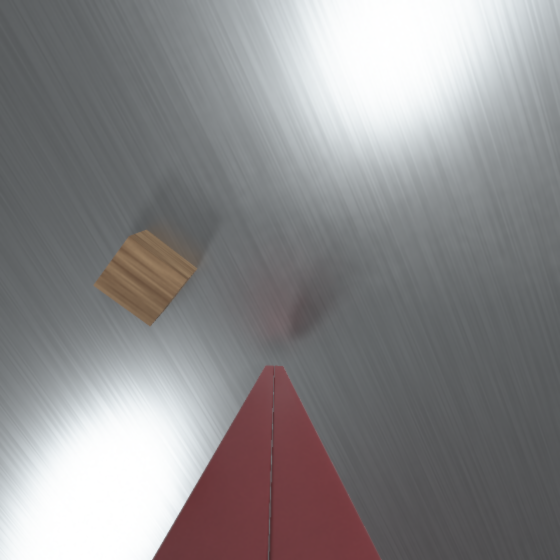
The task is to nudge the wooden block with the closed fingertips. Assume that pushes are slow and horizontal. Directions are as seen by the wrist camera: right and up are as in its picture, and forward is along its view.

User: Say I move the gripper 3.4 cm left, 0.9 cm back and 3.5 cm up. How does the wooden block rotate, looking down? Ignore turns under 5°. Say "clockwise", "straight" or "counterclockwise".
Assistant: counterclockwise

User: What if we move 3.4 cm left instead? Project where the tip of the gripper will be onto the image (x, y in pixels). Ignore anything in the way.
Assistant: (179, 375)

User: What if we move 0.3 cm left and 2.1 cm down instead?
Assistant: (266, 433)

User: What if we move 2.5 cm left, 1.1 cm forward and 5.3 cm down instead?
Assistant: (210, 503)

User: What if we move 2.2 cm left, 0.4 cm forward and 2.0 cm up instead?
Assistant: (215, 318)

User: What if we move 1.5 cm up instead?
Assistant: (274, 333)
